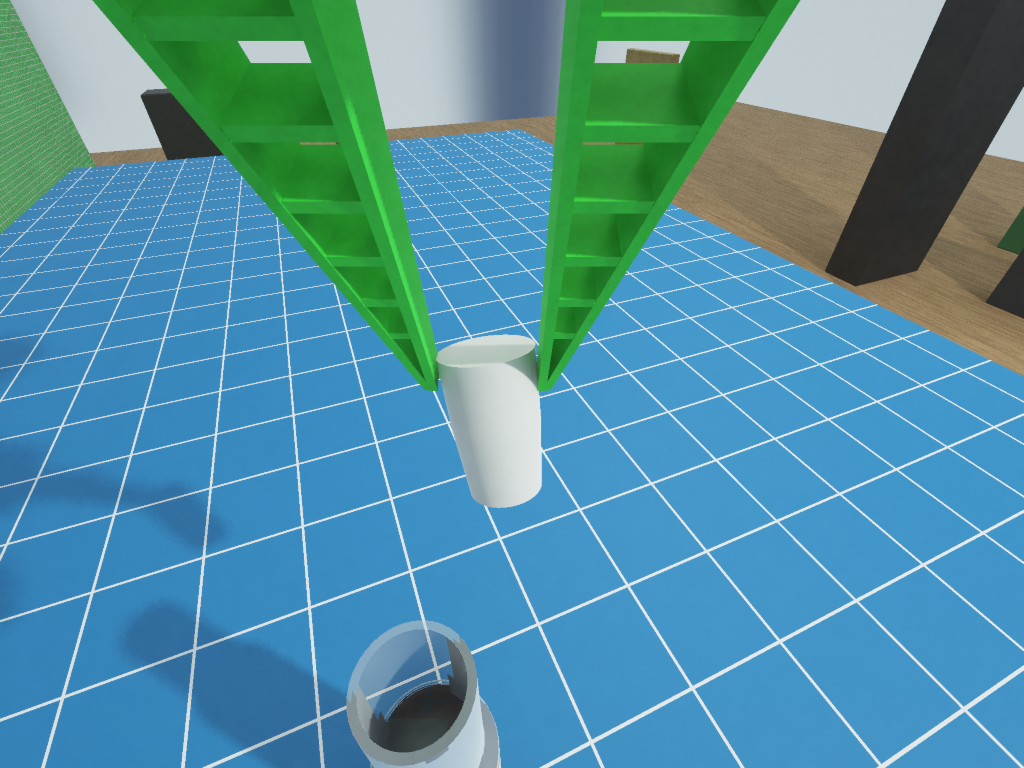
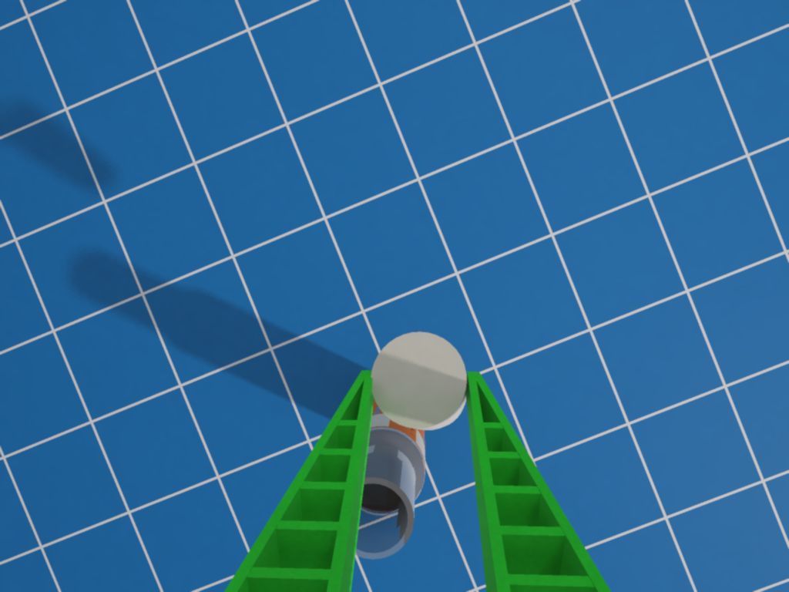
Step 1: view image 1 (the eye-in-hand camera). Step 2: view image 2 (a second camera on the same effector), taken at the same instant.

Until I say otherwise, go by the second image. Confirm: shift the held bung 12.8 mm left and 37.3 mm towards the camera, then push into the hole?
No. That move goes the wrong way. Swing the held bung's rear end 9° right and 17° away from the camera, pivoting on its tip. Move the held bung 12.8 mm left and 37.3 mm away from the camera. Then slide it straight in.
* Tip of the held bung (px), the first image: x=506, y=485
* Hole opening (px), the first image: x=412, y=685
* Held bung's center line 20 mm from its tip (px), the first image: x=493, y=404
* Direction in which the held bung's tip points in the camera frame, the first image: [0.12, 0.92, 0.37]
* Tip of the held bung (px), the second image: x=433, y=396
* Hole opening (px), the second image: x=372, y=518
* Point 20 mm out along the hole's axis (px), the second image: x=366, y=550
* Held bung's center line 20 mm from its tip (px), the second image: x=424, y=386
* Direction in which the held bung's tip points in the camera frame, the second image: [0.16, 0.26, 0.95]
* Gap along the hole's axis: 10.6 mm
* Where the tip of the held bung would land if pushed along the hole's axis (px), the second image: x=433, y=388
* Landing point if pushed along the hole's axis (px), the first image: x=506, y=514

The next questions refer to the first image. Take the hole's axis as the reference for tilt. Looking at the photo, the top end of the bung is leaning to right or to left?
left

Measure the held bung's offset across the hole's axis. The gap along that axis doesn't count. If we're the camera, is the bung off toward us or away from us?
away from us

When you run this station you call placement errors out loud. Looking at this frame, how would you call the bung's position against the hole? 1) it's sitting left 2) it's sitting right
2

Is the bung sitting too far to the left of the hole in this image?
No
